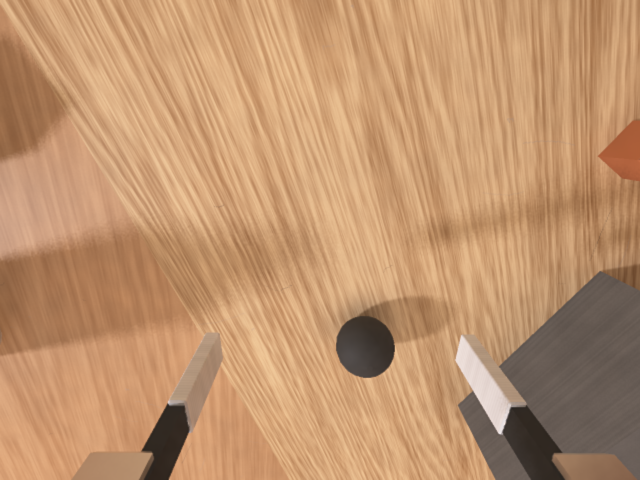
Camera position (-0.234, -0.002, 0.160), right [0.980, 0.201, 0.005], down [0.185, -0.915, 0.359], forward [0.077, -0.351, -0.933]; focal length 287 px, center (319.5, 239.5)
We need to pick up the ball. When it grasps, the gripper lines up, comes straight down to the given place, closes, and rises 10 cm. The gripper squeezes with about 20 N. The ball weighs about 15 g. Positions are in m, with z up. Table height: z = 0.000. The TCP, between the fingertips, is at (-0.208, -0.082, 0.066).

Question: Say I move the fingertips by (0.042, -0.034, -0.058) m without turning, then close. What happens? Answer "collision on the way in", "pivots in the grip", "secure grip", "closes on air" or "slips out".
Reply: secure grip

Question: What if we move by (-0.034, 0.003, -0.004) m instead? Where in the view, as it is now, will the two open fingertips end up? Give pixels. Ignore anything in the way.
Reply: (141, 319) and (377, 321)

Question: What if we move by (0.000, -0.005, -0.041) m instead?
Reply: (244, 301) and (420, 302)
